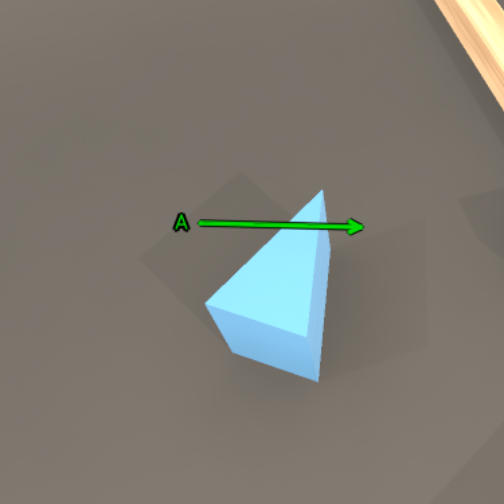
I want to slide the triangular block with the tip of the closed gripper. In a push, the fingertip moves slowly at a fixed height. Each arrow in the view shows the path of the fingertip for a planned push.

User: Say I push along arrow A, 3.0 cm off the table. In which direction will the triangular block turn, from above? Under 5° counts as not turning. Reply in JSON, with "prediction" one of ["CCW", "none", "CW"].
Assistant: {"prediction": "CW"}
